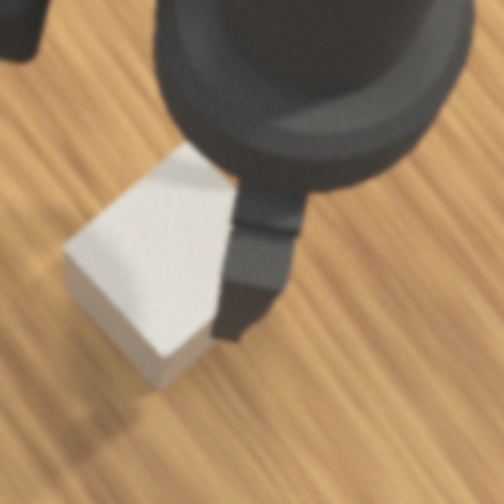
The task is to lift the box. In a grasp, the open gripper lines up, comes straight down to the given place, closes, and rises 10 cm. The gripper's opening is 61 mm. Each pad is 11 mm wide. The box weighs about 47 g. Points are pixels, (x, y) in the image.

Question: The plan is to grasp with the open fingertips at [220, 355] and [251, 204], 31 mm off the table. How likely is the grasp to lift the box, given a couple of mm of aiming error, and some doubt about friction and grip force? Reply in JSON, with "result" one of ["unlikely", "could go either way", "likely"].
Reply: {"result": "unlikely"}
